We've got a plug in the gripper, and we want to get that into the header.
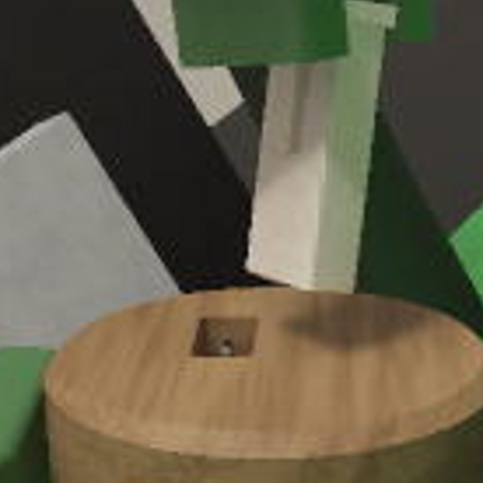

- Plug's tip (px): [298, 282]
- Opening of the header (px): [225, 336]
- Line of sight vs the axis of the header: 71°
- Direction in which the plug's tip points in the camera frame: [-0.12, 0.99, 0.03]
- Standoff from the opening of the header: 7 mm
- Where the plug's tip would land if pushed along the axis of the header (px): [299, 345]

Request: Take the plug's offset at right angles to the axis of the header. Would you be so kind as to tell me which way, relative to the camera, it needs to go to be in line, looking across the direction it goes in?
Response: Away from the camera

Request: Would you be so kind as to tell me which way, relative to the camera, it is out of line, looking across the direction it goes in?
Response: Toward the camera

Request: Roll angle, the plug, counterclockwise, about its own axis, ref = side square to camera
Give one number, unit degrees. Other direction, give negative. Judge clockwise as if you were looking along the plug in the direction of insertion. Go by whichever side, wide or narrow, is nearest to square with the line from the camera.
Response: 34

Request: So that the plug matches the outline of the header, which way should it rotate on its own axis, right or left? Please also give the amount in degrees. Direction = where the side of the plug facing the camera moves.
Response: 34° left

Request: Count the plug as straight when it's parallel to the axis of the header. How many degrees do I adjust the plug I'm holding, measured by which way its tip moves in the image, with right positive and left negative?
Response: 7°

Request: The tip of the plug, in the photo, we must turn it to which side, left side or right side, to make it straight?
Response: right

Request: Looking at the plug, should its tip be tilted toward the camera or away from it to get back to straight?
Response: away
